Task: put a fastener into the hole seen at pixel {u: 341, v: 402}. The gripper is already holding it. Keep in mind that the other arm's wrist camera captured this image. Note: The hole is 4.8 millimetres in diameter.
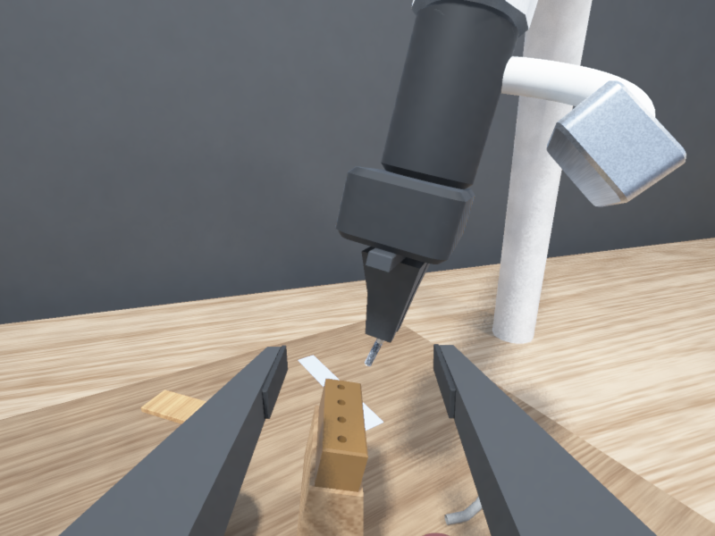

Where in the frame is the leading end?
[367, 364]
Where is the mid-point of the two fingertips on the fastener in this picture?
[383, 331]
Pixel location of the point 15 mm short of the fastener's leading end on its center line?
[379, 341]
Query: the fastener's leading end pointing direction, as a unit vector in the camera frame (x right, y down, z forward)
[-0.39, 0.85, 0.35]
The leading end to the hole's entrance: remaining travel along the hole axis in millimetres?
28.2 mm
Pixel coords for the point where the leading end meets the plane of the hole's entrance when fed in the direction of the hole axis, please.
[356, 407]
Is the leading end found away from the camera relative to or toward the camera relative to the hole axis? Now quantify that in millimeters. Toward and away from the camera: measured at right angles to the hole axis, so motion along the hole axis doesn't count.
Toward, 1.1 mm
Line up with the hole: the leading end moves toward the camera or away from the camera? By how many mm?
Away, 1.1 mm
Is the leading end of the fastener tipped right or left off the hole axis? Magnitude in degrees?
Left, 11 degrees
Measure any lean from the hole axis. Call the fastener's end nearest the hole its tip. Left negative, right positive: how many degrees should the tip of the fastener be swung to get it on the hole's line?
11°
